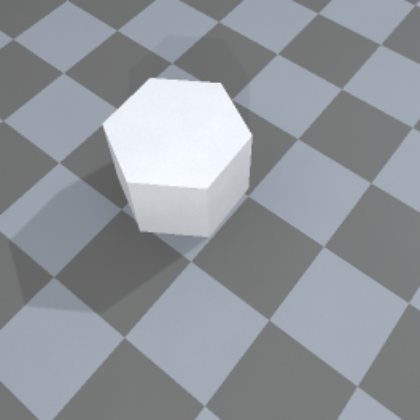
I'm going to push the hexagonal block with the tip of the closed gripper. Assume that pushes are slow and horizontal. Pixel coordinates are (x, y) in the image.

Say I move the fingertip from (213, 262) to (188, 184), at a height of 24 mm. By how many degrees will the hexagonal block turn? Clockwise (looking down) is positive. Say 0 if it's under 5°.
0
